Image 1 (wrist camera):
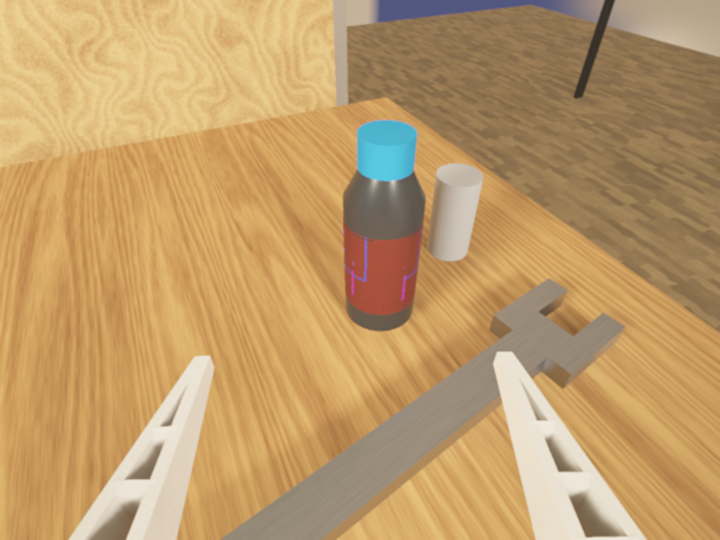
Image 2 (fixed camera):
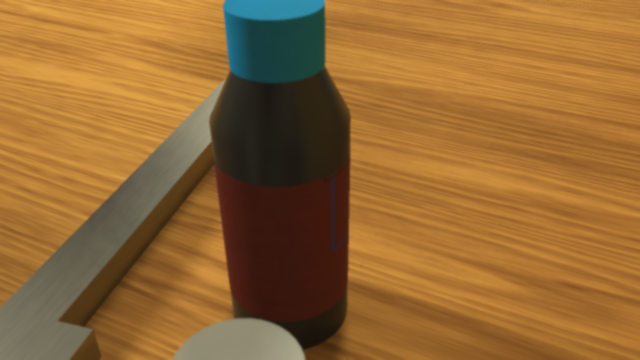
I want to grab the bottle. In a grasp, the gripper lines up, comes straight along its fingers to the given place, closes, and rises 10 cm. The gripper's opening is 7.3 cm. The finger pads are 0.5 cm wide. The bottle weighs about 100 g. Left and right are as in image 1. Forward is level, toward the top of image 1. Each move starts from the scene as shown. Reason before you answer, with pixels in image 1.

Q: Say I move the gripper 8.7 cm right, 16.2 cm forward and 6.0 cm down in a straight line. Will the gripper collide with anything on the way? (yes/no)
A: Path of the gripper's tip: (354, 359) to (496, 206)
Height above the table: 11.2 cm to 5.2 cm
After 12.6 cm, a finger hits the bottle at (390, 239).
Answer: yes

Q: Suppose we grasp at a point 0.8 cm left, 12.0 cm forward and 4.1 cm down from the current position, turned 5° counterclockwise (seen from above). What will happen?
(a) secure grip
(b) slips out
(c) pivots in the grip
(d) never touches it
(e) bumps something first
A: Open fingertips: (272, 224) and (411, 216)
Their height above the table: 7.1 cm
Way in: a finger hits the bottle at (416, 226).
Answer: e

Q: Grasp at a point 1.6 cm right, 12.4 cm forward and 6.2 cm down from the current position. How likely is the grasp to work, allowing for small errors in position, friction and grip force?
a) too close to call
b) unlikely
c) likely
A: Open fingertips: (321, 246) and (450, 245)
Their height above the table: 5.0 cm
Way in: clear.
The fingers overlap it by 2.0 cm from their tips.
Width at the pads: 4.2 cm
Once gripped, the pads press on it about 5° from head-on.
Weight: about 100 g
Center of mass: (382, 242)
The pads can hold that.
Answer: c

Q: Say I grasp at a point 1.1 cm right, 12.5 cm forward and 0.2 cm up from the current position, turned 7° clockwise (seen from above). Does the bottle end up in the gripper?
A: Open fingertips: (303, 133) and (458, 141)
Their height above the table: 11.4 cm
Way in: clear.
The fingers overlap it by 1.3 cm from their tips.
Width at the pads: 2.7 cm
Once gripped, the pads press on it about 5° from head-on.
Weight: about 100 g
Center of mass: (382, 242)
The pads can hold that.
Answer: Yes
